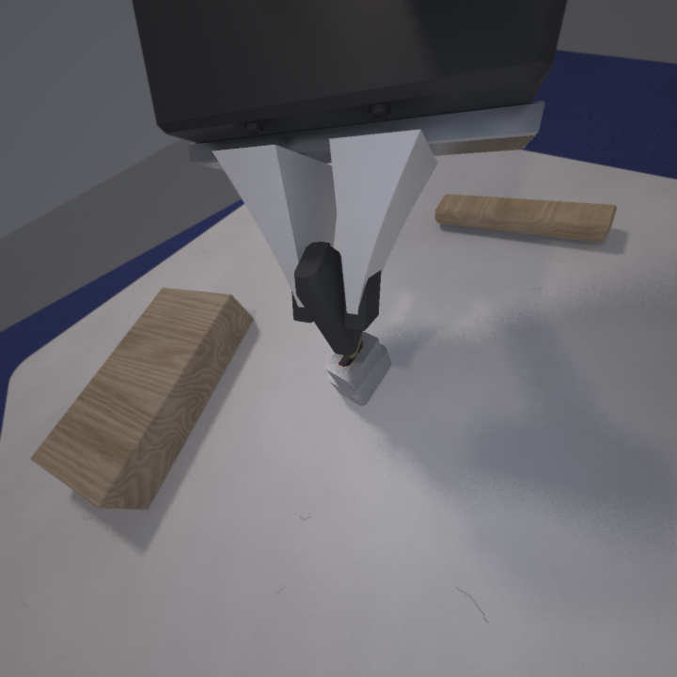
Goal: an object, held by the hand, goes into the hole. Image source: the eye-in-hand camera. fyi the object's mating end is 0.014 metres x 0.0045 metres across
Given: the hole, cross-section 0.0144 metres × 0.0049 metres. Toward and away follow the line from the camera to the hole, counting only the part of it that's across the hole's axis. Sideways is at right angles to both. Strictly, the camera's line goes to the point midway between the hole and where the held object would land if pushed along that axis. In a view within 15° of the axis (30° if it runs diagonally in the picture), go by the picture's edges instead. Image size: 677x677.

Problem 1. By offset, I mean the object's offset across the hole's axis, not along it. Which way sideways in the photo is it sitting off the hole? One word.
right

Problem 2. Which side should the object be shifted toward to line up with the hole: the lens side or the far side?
the lens side

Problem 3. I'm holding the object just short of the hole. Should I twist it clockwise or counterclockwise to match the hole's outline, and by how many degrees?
Clockwise, 18 degrees.
